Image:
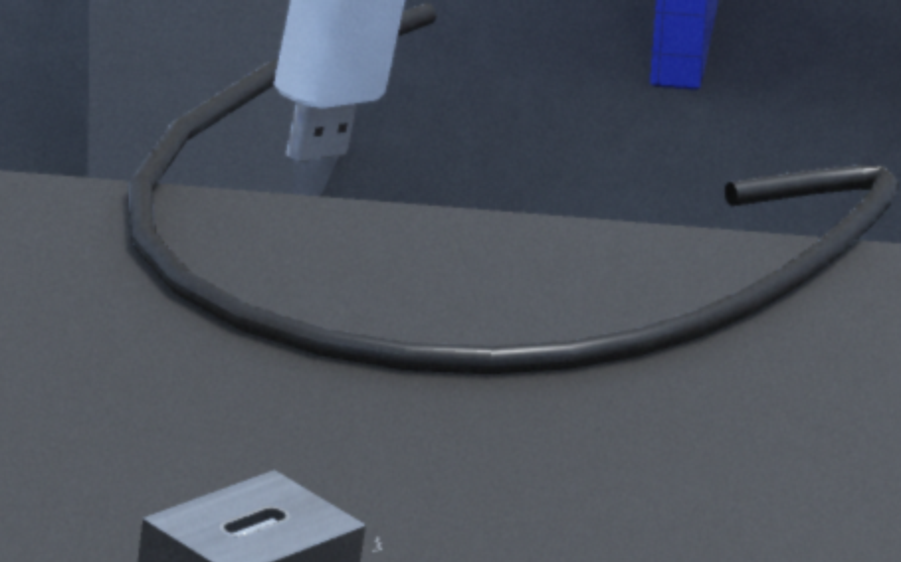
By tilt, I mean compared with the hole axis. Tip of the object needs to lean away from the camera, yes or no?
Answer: Yes

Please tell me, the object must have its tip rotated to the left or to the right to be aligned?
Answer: To the right.

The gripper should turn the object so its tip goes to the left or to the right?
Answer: So the tip goes to the right.

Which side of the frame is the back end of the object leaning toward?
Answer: Right

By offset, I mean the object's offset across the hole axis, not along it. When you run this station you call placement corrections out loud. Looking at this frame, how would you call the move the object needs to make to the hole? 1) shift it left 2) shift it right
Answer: 1

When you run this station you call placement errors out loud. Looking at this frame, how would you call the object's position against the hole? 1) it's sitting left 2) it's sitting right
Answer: 2
